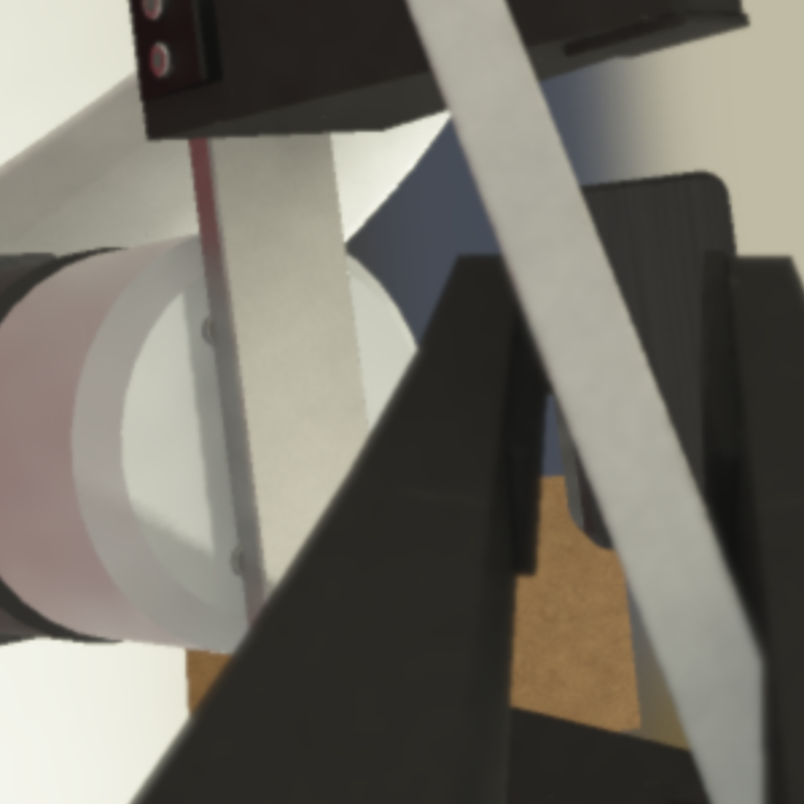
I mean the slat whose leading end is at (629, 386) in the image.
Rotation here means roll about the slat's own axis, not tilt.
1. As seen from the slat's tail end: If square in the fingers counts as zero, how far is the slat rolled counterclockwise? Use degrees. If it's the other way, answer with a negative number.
+21.8

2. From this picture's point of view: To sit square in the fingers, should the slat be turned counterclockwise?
No
